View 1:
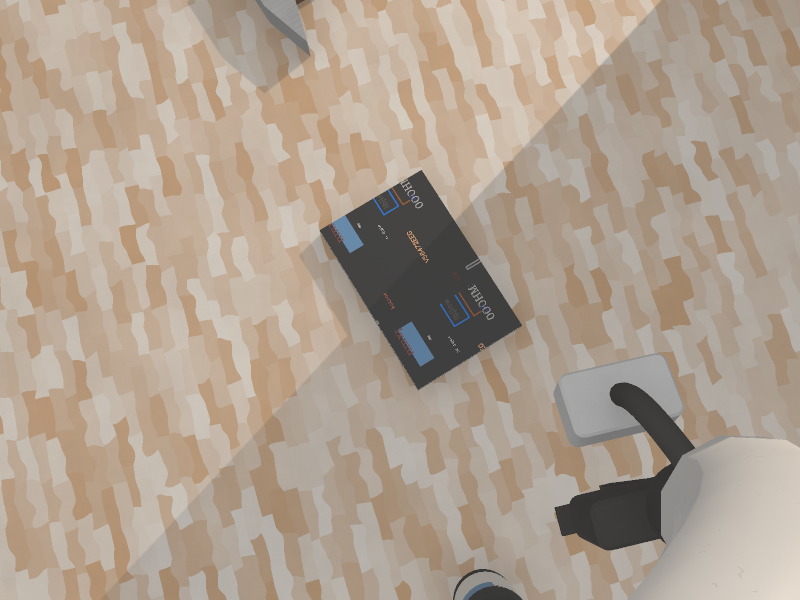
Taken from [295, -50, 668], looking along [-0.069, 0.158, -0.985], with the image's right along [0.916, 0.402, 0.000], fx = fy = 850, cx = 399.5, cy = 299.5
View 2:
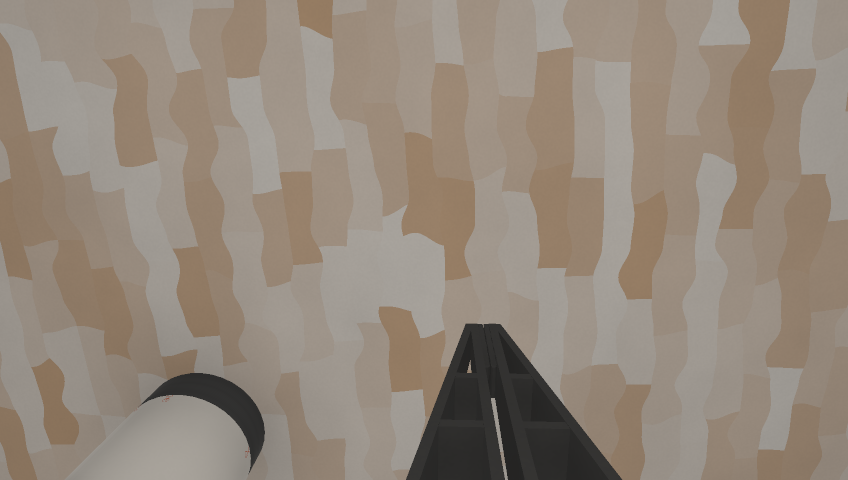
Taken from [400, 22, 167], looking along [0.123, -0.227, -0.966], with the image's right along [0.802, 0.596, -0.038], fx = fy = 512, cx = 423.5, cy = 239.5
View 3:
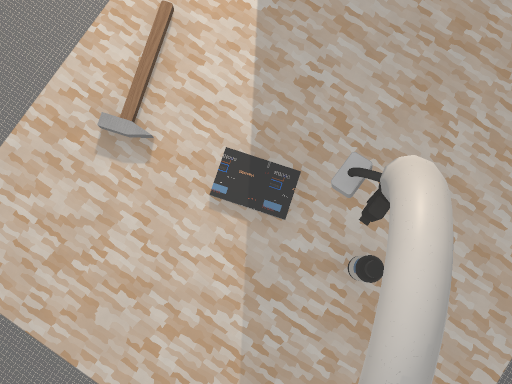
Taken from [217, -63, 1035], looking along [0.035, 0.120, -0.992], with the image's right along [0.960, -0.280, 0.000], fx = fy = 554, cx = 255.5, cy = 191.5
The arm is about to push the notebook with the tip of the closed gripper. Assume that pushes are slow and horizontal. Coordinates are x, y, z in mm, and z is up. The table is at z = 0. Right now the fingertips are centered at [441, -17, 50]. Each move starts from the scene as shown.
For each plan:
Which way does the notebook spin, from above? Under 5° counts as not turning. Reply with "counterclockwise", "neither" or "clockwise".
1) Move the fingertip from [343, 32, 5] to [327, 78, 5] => counterclockwise
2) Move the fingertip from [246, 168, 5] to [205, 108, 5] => counterclockwise
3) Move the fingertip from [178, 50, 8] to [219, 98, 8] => clockwise
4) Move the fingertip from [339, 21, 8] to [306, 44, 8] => neither
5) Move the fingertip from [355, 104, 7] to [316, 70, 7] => clockwise
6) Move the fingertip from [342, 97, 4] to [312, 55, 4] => clockwise
